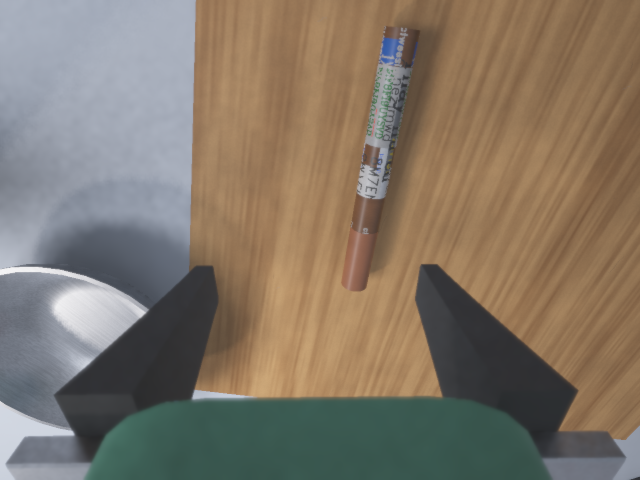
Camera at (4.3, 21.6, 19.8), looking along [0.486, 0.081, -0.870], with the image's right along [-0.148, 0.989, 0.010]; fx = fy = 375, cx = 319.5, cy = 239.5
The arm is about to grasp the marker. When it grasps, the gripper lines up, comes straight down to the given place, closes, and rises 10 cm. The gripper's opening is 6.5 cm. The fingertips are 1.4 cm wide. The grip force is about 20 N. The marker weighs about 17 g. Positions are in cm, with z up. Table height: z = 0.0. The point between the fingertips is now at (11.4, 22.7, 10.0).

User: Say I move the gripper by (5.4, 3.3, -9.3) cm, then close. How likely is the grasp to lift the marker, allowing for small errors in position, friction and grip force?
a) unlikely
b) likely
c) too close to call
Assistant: b

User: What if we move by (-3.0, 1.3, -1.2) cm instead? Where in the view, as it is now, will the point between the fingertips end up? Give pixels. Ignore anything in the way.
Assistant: (372, 186)

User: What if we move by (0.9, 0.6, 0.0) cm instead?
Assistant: (329, 304)

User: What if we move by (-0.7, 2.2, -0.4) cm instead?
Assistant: (386, 264)

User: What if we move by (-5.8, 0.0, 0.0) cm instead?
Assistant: (350, 94)
